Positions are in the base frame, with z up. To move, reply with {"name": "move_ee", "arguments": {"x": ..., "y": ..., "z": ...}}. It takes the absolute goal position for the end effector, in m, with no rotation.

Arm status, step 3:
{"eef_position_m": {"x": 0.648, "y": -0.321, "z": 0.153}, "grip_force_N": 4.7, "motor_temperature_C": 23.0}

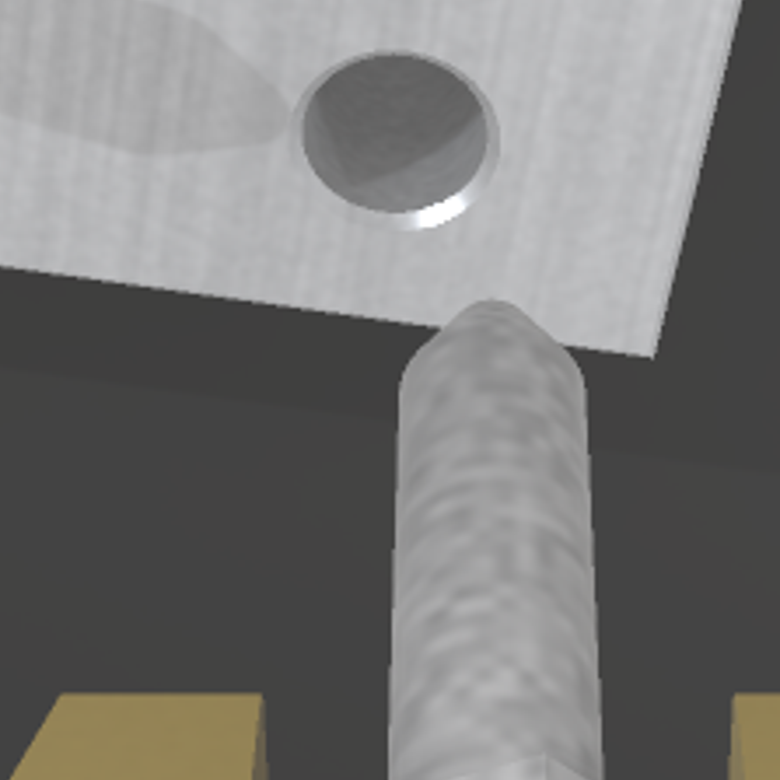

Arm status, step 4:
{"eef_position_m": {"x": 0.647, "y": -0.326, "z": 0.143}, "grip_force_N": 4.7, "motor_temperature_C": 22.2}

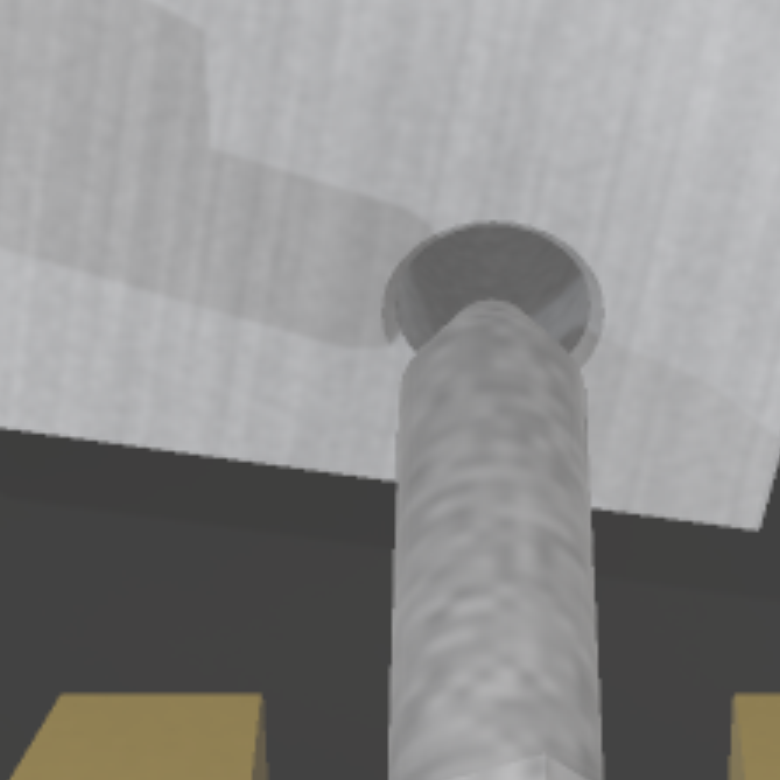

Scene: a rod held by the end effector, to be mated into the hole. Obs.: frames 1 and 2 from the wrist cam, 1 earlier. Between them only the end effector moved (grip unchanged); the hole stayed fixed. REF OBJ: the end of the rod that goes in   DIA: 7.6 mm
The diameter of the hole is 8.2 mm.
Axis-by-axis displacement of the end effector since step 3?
{"x": -0.001, "y": -0.005, "z": -0.010}
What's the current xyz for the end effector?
{"x": 0.647, "y": -0.326, "z": 0.143}
